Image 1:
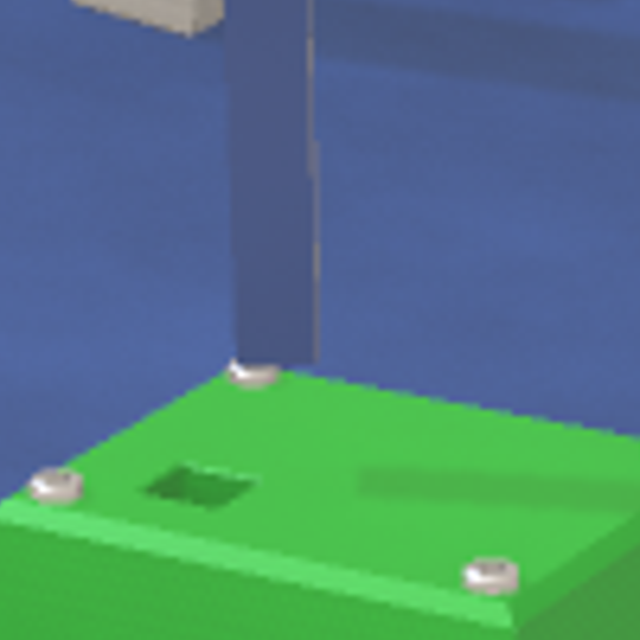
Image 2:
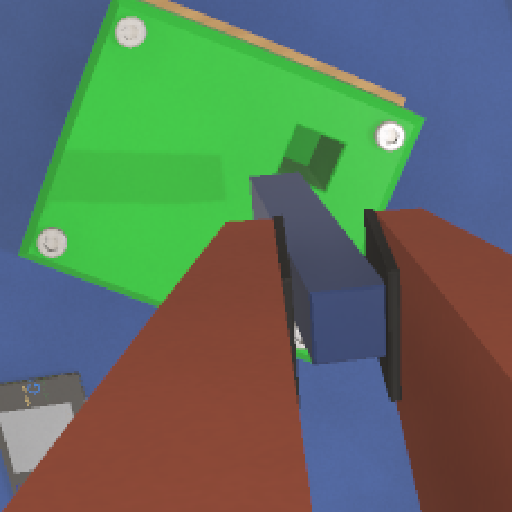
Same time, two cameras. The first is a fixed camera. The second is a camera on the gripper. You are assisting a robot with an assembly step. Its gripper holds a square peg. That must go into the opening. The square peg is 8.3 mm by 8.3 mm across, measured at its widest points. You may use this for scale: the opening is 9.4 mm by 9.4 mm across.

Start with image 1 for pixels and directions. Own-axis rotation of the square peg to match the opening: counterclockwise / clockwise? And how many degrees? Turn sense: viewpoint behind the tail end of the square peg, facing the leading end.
27° clockwise
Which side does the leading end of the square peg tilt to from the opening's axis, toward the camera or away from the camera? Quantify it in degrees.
2° toward
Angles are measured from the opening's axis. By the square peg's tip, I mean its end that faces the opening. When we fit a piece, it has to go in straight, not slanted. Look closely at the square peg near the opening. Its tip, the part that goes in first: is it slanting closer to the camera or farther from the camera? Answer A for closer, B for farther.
A
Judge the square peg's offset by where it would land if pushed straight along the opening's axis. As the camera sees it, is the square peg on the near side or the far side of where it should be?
the far side
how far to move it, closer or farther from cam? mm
closer, 3.6 mm
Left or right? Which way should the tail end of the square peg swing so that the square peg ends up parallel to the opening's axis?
Right
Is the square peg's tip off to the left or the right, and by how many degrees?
The right, 3°
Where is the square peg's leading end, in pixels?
(279, 355)
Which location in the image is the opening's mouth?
(199, 485)
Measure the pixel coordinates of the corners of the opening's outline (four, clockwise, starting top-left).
(137, 491), (183, 464), (261, 479), (216, 507)
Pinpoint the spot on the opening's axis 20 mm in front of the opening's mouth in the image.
(201, 302)
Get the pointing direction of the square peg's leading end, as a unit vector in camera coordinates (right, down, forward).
[0.09, 0.92, 0.37]
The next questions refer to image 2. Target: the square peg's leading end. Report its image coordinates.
(275, 198)
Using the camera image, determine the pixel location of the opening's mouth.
(311, 158)
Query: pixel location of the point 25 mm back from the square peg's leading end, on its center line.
(298, 236)
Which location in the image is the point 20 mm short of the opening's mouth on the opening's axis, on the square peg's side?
(325, 178)
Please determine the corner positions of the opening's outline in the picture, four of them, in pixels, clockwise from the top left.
(297, 125), (344, 144), (324, 191), (277, 172)
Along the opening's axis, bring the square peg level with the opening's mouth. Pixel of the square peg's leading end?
(270, 183)
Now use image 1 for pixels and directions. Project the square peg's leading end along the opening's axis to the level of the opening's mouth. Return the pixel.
(277, 473)
